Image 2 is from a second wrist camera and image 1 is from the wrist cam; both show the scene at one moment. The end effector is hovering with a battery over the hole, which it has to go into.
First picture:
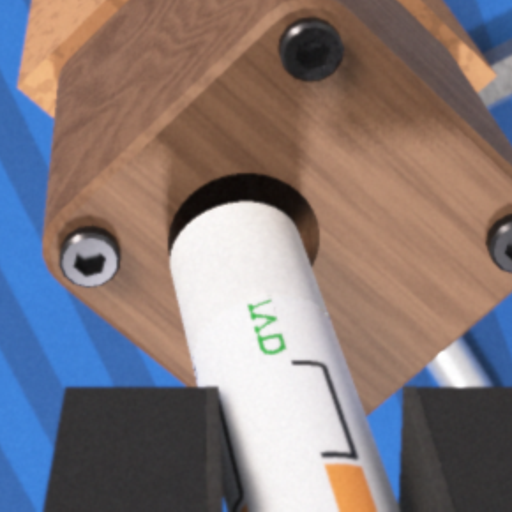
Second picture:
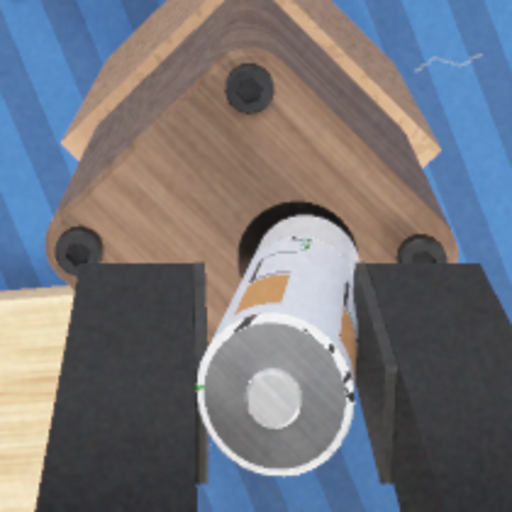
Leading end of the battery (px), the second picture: (307, 268)
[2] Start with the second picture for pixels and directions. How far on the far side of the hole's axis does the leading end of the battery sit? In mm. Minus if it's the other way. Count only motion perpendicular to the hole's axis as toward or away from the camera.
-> +0.3
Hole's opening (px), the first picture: (244, 241)
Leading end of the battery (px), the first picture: (235, 252)
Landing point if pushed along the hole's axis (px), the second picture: (306, 260)
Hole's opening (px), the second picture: (297, 259)
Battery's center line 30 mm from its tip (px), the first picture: (302, 478)
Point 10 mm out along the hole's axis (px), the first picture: (253, 290)
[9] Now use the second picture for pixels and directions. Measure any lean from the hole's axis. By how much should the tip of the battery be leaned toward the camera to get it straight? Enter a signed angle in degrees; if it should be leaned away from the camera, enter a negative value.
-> 12°
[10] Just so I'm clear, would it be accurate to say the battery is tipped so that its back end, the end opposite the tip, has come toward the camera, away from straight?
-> Yes
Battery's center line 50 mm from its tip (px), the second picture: (274, 395)
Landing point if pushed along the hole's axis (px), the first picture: (233, 240)
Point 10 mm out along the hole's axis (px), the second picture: (301, 292)
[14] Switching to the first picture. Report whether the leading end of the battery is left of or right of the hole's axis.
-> Left
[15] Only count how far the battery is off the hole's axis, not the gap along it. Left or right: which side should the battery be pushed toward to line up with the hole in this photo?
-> right
